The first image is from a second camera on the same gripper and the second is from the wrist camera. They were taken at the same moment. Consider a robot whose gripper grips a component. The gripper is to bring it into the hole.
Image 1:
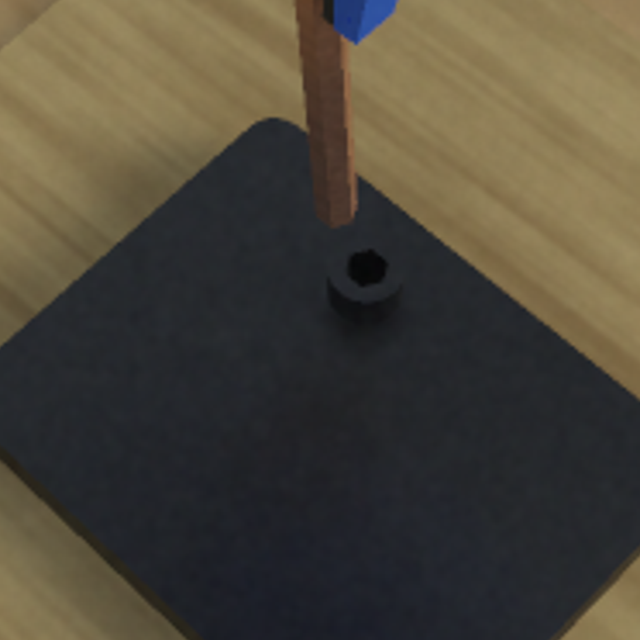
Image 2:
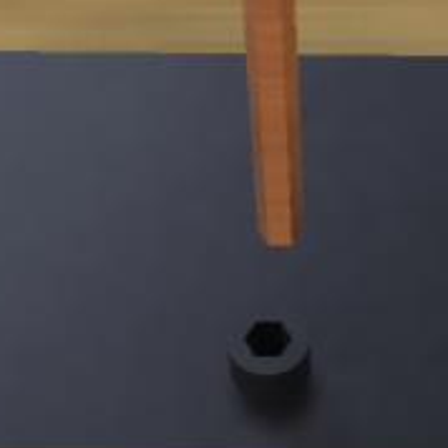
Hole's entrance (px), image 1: [366, 268]
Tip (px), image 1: [336, 211]
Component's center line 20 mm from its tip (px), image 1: [329, 117]
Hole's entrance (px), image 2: [268, 339]
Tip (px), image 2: [281, 231]
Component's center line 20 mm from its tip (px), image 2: [273, 97]
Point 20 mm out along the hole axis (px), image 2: [258, 234]
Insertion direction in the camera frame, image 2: [0.03, 0.46, 0.89]
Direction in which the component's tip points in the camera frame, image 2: [0.02, 0.53, 0.85]
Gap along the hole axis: 15.4 mm
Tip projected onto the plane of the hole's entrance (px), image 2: [286, 312]
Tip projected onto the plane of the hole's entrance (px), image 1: [334, 277]
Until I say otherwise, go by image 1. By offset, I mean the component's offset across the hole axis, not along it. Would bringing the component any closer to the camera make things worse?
Yes
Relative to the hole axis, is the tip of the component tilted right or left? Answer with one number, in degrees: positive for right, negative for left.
3
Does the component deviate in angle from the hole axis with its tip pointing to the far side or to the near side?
Far side
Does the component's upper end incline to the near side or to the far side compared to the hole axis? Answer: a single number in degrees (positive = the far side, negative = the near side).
-3
